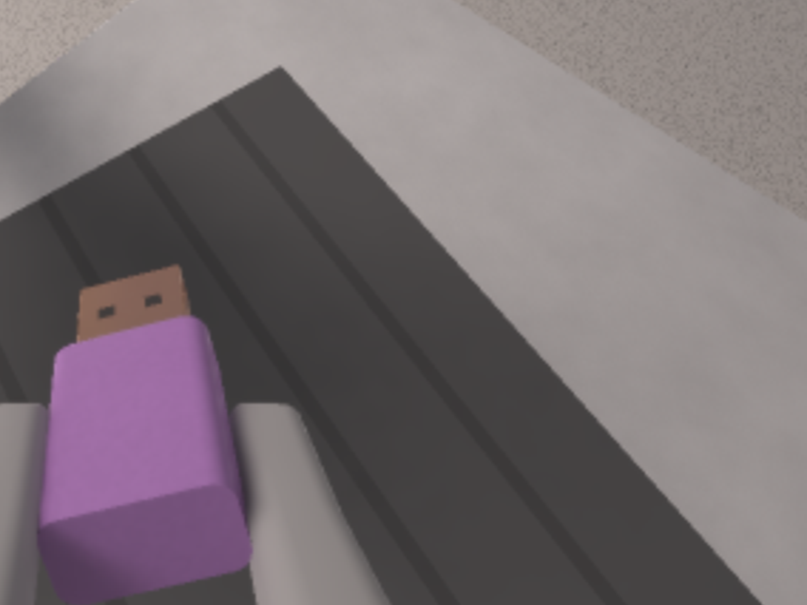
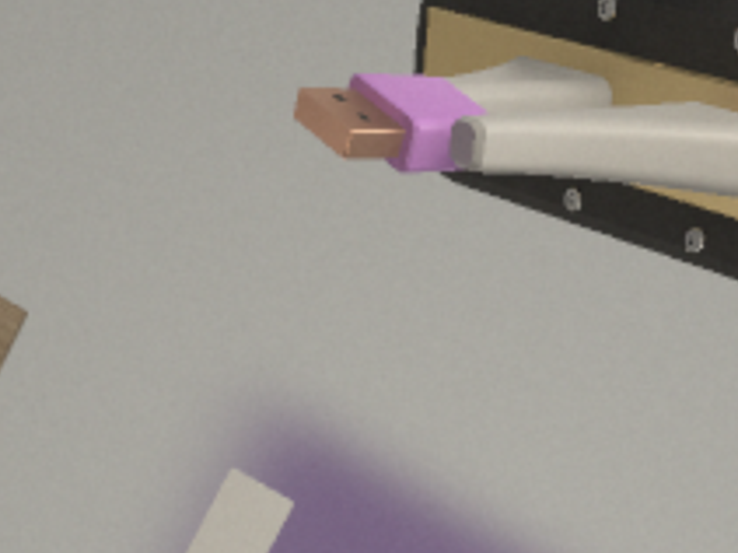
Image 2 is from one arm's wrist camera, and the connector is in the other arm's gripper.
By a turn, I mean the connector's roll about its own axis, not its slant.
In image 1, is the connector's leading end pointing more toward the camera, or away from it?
Away
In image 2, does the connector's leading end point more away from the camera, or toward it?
Toward
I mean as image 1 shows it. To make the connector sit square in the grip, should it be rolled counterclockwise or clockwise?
Clockwise
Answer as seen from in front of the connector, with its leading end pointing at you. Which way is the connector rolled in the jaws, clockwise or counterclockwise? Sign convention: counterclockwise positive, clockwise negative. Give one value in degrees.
-16
